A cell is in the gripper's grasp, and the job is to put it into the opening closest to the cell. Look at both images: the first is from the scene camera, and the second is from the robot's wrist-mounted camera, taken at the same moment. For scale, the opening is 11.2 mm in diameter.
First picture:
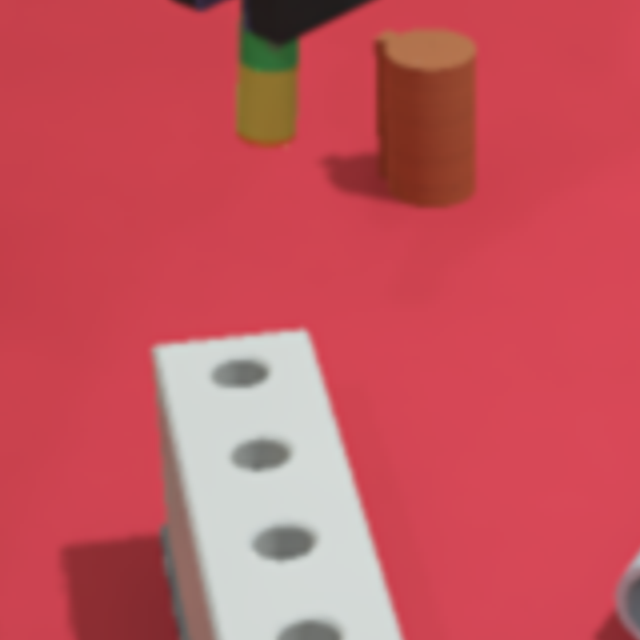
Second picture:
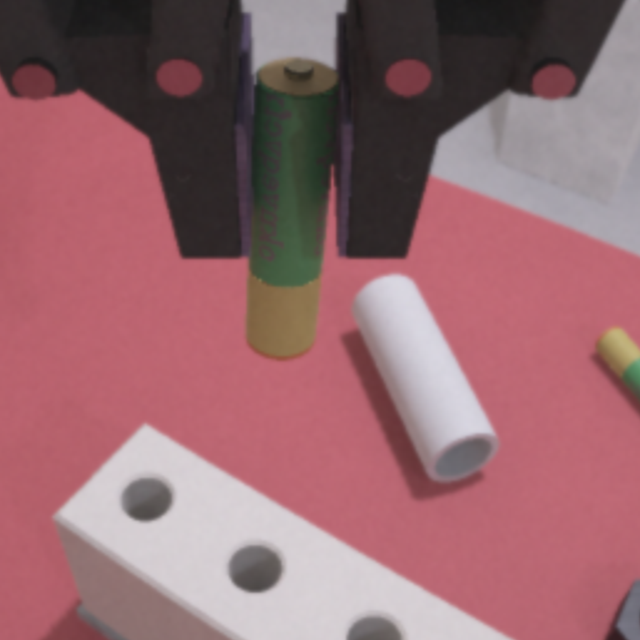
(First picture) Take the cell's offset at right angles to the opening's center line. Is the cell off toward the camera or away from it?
toward
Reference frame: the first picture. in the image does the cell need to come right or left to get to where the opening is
left
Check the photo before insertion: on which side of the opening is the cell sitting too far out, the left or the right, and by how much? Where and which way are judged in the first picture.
The right, 4 mm
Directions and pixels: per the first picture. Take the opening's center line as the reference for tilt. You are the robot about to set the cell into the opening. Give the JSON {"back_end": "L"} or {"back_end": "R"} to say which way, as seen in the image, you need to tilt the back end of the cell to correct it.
{"back_end": "L"}
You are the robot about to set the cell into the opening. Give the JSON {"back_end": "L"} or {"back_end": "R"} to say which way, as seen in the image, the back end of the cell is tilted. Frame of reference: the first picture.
{"back_end": "R"}
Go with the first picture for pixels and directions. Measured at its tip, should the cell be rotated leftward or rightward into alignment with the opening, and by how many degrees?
Rightward, 5°
